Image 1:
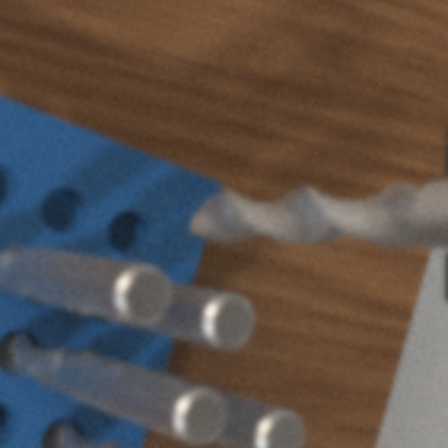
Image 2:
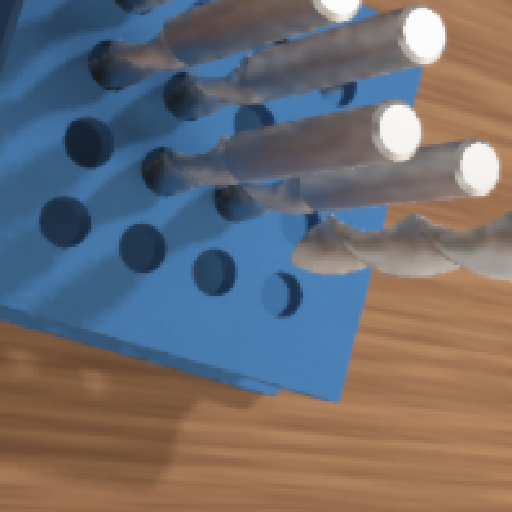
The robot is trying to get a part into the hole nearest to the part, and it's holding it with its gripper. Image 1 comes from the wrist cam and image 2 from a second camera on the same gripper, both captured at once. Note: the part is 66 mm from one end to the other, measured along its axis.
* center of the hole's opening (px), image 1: (63, 210)
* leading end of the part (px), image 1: (208, 214)
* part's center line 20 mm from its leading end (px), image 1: (318, 214)
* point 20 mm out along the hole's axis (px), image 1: (130, 216)
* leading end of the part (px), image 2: (312, 244)
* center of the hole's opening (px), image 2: (142, 248)
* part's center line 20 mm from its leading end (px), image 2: (428, 244)
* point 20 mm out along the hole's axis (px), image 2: (221, 241)
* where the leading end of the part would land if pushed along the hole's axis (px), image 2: (142, 256)
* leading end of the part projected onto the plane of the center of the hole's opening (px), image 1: (64, 203)
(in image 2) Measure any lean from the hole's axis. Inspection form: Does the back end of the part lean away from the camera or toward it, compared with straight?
The back end leans 2° toward the camera.
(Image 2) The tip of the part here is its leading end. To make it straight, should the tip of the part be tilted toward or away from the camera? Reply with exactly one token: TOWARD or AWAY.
TOWARD
